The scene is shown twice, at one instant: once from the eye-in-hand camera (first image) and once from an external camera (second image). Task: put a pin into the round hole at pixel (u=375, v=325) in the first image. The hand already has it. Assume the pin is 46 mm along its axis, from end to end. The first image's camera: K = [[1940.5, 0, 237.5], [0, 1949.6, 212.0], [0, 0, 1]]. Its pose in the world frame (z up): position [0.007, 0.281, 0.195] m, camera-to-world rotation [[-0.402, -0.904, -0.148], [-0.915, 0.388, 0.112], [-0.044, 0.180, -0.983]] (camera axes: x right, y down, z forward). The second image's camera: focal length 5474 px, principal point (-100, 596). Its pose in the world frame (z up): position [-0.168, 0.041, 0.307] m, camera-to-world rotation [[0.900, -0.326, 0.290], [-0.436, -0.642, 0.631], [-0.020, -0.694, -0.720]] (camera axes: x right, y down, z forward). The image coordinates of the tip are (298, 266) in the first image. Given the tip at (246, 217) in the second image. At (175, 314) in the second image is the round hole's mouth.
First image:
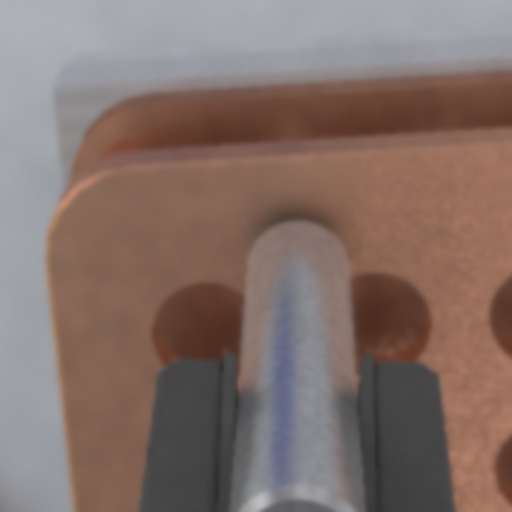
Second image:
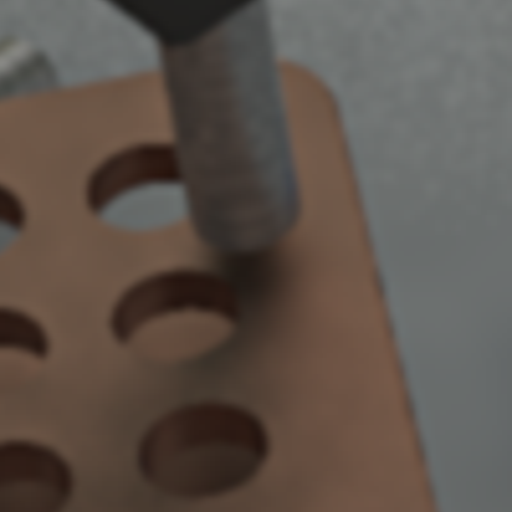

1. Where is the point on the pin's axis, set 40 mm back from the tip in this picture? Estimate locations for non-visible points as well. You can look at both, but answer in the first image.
(297, 501)
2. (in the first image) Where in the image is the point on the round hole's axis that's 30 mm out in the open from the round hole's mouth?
(391, 494)
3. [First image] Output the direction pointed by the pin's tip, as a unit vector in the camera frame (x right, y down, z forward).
[0.03, -0.33, 0.94]
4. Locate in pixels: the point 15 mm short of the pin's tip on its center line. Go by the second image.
(219, 63)
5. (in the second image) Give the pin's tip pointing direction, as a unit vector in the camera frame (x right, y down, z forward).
[0.17, 0.67, 0.72]
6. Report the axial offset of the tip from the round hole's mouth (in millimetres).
2.3 mm
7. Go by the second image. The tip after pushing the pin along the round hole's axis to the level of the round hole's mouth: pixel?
(250, 241)
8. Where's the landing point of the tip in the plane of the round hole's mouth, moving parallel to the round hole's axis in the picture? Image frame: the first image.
(298, 256)
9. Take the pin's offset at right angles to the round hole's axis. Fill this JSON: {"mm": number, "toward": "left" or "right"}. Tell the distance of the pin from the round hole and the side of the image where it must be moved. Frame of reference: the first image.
{"mm": 6.1, "toward": "right"}
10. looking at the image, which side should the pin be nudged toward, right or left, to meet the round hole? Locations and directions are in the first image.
right
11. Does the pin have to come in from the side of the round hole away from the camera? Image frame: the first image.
No
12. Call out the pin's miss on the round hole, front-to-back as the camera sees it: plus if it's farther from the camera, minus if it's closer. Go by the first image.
-6.3 mm
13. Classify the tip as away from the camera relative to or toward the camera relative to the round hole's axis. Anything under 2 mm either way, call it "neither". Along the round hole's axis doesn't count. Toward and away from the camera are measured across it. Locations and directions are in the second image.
away
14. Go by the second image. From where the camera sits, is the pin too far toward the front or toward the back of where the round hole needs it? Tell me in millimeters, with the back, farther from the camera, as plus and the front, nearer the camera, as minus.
+6.1 mm
